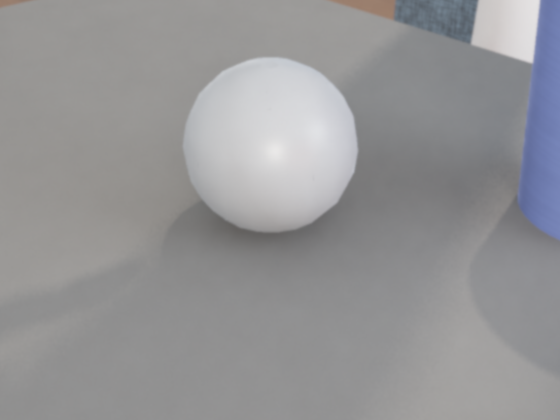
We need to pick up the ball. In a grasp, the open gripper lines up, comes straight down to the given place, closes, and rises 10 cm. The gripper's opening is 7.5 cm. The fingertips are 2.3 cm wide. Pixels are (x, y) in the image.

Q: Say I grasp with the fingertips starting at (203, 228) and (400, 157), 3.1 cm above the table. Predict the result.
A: A finger catches its edge, and pushes it aside.
